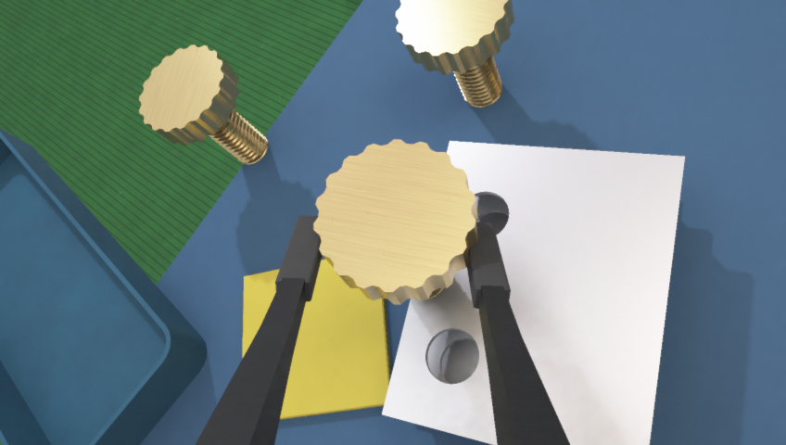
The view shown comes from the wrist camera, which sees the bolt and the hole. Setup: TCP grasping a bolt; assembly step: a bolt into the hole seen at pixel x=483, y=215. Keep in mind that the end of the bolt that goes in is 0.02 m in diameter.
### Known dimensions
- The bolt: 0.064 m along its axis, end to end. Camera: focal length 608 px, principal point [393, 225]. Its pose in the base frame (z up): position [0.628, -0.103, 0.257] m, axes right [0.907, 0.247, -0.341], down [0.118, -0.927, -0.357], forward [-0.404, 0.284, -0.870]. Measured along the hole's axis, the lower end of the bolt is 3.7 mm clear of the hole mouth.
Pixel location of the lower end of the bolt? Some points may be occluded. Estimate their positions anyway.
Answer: [422, 276]
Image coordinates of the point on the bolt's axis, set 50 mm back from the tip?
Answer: [401, 229]
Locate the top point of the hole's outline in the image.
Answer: [481, 191]
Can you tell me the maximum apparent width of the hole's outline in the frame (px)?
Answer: 52 px
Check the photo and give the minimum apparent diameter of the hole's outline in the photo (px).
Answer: 47 px
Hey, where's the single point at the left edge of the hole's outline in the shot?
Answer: [458, 218]
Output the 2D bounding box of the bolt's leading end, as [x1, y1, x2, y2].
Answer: [400, 254, 446, 298]
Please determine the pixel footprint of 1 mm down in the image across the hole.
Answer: 2.3
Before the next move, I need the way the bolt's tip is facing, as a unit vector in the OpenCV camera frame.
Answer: [0.18, 0.37, 0.91]
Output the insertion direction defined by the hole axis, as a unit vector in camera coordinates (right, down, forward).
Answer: [0.34, 0.36, 0.87]
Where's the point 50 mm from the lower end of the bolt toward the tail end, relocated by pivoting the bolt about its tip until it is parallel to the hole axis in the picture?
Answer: [375, 231]
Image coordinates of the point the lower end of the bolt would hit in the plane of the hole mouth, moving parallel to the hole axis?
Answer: [425, 278]
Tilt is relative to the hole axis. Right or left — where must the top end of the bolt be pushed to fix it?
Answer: It must be pushed to the left.
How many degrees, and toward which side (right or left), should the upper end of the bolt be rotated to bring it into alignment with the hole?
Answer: 9.7° to the left
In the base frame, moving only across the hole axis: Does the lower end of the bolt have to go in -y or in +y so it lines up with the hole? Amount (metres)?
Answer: +y, 0.0292 m
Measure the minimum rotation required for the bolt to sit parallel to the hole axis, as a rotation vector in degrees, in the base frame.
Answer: [2, -9, 0]
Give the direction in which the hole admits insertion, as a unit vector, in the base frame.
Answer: [0.00, 0.00, -1.00]
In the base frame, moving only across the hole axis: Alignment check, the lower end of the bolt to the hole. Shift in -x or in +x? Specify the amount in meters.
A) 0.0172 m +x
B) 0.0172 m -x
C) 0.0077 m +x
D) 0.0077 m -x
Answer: A
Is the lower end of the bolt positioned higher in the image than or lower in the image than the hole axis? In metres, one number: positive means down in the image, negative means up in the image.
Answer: 0.0236
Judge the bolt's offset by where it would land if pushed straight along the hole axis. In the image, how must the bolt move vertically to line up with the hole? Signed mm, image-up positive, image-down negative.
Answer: +23.6 mm
